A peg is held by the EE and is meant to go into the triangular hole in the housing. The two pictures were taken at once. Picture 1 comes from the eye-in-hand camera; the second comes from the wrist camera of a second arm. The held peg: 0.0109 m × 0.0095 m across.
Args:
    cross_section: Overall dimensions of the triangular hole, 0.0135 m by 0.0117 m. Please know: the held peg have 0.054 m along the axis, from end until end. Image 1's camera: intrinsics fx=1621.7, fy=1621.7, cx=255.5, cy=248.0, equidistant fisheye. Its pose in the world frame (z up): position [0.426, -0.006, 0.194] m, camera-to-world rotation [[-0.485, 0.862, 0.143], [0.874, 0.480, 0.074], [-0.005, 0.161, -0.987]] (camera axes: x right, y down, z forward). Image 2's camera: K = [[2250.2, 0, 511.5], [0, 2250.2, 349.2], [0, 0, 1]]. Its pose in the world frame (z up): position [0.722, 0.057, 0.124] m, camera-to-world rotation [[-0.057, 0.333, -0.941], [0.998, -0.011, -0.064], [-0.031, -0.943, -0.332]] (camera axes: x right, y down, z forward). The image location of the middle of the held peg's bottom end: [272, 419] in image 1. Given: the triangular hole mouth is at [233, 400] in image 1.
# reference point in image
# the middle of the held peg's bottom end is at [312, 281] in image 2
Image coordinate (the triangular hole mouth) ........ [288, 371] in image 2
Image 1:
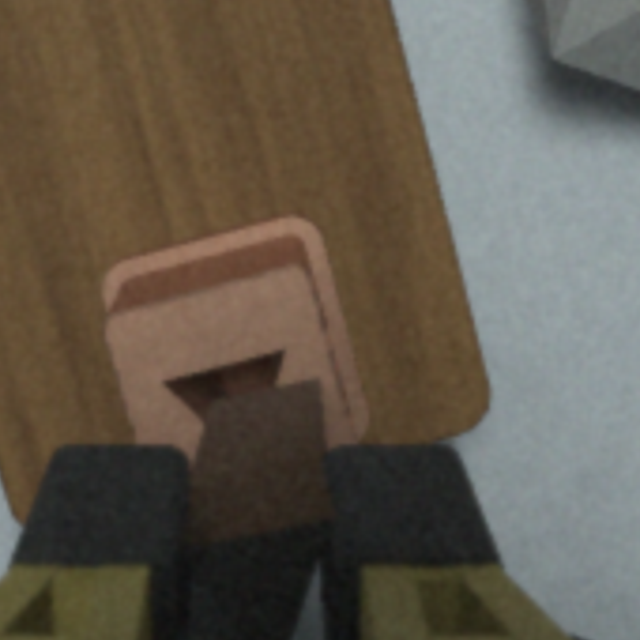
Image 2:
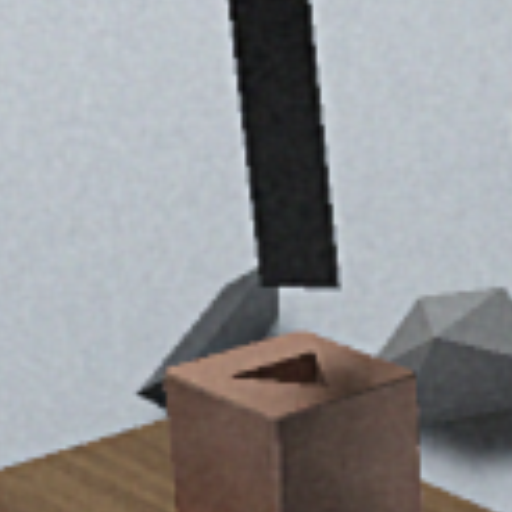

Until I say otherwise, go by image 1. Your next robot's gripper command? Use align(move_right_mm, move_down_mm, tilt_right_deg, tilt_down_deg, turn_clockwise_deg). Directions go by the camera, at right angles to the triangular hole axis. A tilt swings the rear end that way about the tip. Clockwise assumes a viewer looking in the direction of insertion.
align(-4.0, 0.8, 1, 4, -3)
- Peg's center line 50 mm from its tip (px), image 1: [262, 562]
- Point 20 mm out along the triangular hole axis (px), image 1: [229, 455]
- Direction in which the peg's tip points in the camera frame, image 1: [0.02, -0.09, 1.00]
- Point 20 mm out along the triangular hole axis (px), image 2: [278, 214]
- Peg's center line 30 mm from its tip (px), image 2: [285, 37]
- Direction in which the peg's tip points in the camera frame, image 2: [0.08, 0.96, 0.28]
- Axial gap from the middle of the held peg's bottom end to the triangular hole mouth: 10.7 mm
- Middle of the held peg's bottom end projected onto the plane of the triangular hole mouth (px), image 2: [317, 363]
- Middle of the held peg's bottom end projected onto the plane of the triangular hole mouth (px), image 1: [272, 392]
